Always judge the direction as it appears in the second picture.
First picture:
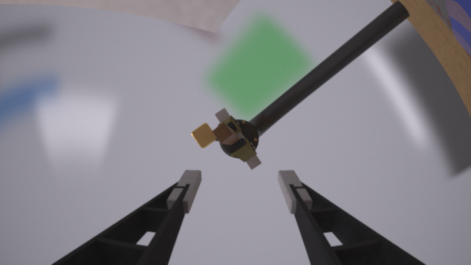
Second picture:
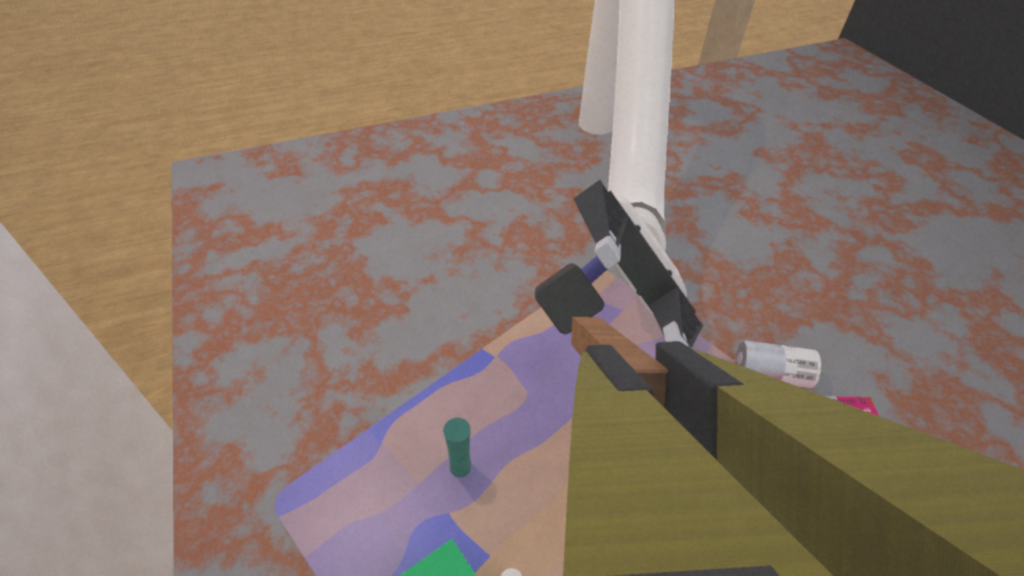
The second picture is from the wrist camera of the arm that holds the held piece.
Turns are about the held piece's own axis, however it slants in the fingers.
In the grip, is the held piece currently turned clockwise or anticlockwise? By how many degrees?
5.2° clockwise
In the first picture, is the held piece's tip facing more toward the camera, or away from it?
Toward
